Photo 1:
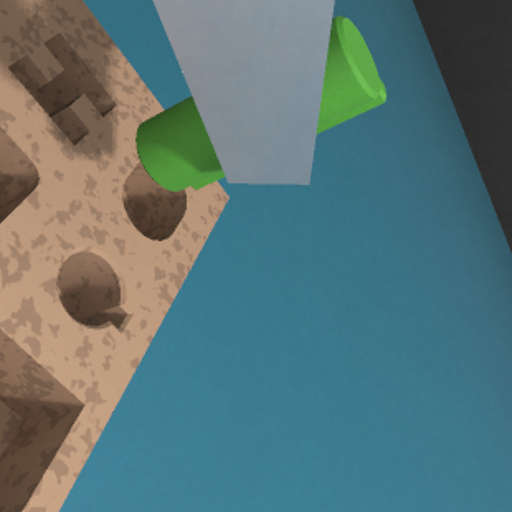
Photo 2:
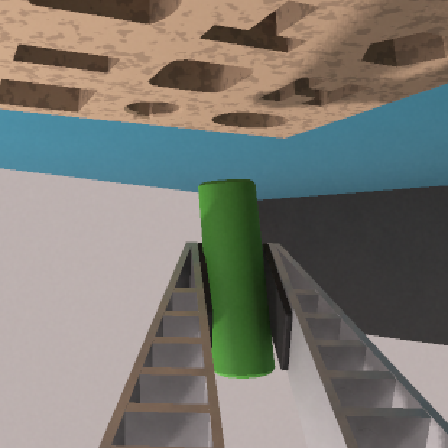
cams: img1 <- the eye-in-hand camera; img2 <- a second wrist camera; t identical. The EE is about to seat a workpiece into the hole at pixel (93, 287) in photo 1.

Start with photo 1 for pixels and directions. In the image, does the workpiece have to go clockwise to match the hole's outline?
Yes.
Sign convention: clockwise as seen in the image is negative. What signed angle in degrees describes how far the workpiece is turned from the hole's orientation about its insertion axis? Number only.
20.4
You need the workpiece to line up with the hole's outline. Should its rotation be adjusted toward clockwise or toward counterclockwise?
It should be adjusted toward clockwise.
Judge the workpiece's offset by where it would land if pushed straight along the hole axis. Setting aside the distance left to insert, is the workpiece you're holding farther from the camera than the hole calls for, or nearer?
Farther
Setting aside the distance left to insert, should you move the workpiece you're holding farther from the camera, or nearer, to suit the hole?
Nearer
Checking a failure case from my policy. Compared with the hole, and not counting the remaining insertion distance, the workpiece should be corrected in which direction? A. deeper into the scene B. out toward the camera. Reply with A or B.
B
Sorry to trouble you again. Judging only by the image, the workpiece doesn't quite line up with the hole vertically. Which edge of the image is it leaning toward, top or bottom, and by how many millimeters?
Top, 20.8 mm
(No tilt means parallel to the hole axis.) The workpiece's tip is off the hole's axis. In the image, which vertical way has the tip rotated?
Down
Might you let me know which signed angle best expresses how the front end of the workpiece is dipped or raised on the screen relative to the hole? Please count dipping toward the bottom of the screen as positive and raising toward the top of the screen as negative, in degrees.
+1.6°
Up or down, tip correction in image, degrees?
Up 1.6°
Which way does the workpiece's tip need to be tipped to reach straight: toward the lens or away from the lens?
Away from the lens, by 4.0°.
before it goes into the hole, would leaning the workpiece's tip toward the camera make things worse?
yes
